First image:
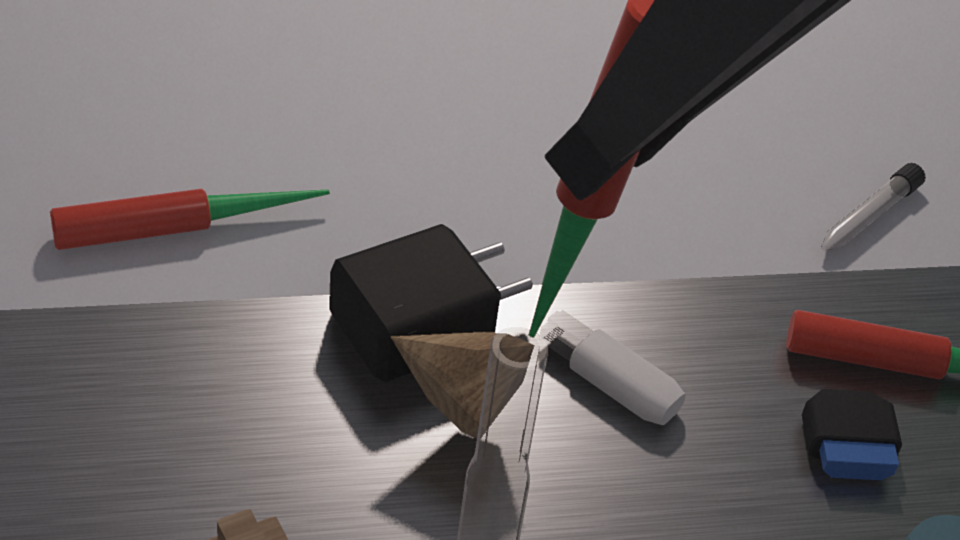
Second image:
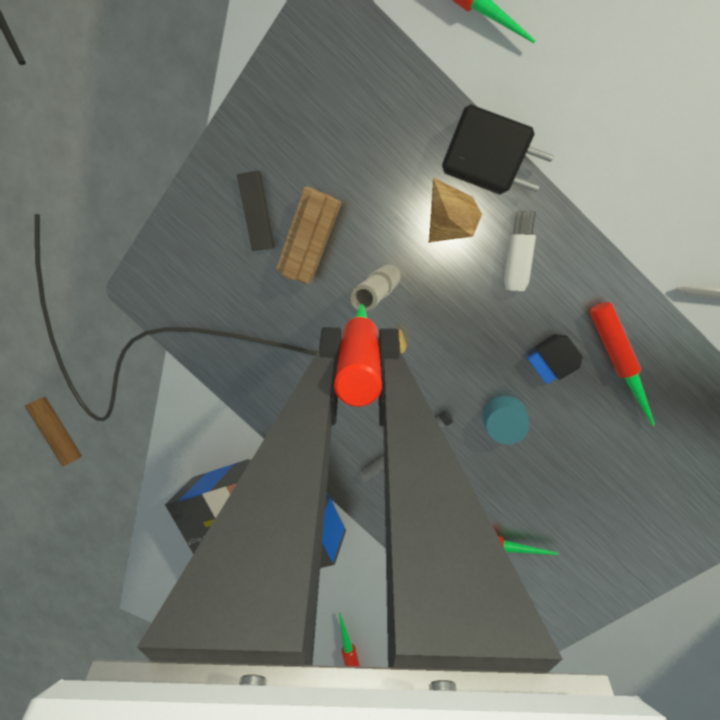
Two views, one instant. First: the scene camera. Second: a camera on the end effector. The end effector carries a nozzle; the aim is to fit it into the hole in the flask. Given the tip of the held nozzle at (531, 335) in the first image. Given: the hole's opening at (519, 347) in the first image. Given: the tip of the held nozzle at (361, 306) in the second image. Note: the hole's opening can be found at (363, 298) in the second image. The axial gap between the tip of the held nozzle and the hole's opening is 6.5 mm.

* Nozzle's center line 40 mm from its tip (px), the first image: (579, 215)
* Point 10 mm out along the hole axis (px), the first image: (523, 320)
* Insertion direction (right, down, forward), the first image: [-0.09, 0.70, 0.71]
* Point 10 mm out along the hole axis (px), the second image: (360, 301)
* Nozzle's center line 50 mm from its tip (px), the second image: (360, 337)
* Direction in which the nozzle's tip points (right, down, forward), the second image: [0.02, -0.37, 0.93]
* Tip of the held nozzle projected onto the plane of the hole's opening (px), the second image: (363, 303)
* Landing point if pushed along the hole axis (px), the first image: (528, 352)

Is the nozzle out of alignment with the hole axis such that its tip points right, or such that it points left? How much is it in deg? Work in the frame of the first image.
Left, 9°

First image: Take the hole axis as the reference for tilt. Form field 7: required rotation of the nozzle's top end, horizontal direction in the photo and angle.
Left, 9°

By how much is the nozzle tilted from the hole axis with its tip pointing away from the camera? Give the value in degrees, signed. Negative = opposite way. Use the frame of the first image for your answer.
-6

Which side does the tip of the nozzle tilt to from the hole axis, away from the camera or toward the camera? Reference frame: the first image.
Toward

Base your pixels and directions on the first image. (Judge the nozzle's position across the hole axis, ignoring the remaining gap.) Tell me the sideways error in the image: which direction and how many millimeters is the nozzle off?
Right, 2.6 mm

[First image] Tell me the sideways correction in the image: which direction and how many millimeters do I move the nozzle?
Left, 2.6 mm

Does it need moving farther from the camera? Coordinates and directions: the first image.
Yes.

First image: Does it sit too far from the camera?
No.
